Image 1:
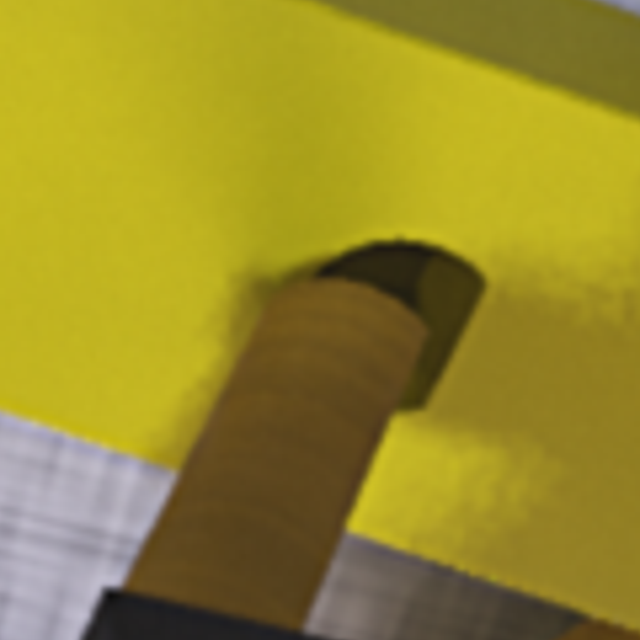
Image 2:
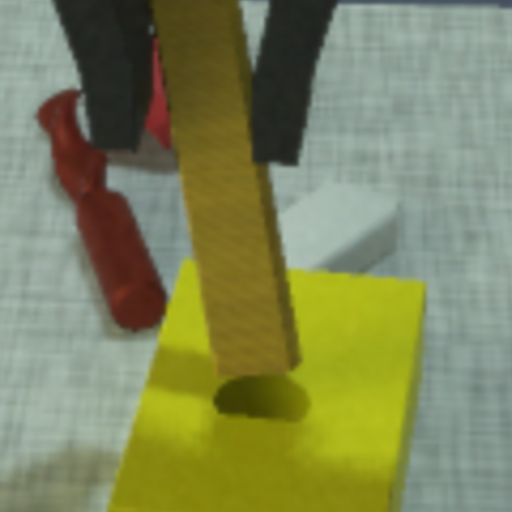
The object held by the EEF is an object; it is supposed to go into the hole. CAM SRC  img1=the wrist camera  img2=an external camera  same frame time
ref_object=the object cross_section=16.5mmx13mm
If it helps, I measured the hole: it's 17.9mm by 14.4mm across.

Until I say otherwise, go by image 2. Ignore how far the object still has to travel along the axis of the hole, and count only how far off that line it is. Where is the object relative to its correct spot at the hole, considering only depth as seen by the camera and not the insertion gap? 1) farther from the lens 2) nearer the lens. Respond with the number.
1

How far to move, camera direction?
4 mm toward the camera.

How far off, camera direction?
4 mm too far from the camera.

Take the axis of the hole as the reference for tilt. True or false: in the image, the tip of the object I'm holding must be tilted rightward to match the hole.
False

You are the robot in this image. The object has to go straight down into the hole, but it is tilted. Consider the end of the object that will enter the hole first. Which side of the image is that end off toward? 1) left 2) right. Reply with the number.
2

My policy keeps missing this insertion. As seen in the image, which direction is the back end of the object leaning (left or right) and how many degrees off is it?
Left, 10 degrees

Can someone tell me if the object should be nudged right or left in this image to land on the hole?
It should be nudged right.

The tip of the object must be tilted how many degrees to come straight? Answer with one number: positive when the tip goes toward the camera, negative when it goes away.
-15°

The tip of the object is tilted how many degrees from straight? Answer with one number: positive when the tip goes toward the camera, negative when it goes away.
+15°
